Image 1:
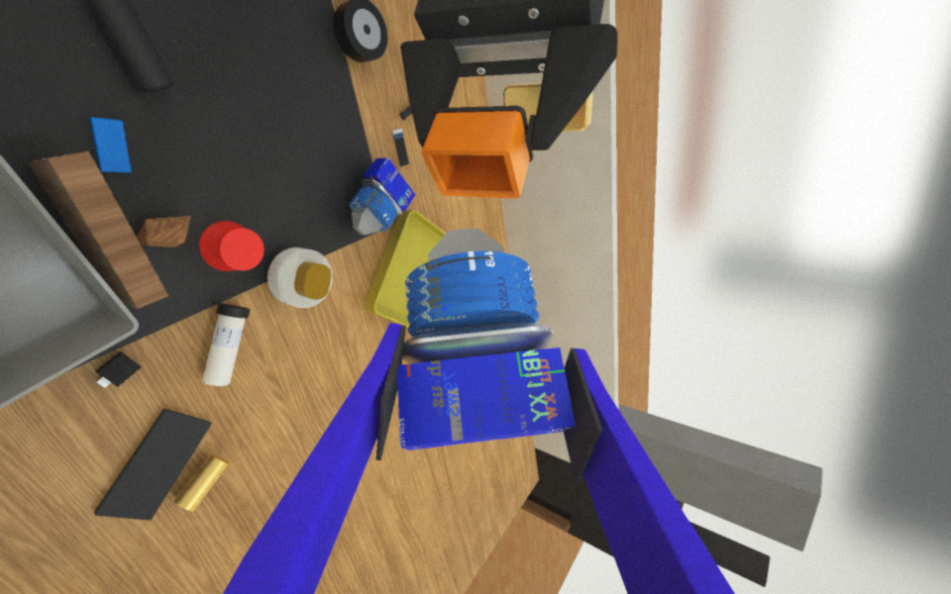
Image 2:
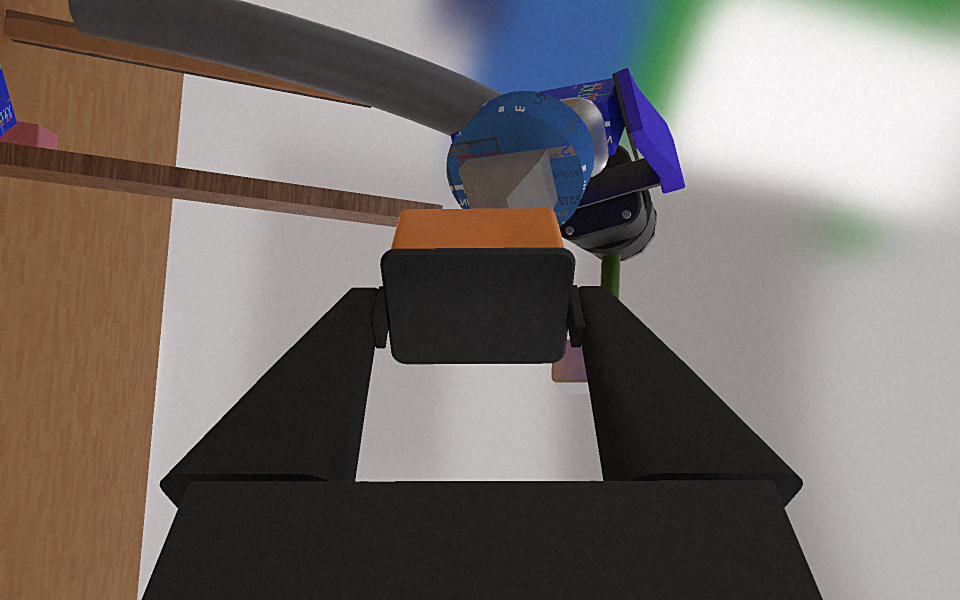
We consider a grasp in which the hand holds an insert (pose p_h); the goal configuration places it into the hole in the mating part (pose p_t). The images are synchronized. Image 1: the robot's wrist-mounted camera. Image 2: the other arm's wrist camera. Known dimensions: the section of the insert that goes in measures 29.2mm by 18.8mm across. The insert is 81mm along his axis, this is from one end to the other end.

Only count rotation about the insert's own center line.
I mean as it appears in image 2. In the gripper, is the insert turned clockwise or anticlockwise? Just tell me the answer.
clockwise
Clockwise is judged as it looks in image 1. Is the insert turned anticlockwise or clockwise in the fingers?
anticlockwise
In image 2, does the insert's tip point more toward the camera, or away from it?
toward
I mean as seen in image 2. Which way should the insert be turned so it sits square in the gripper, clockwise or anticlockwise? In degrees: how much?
anticlockwise, 7°
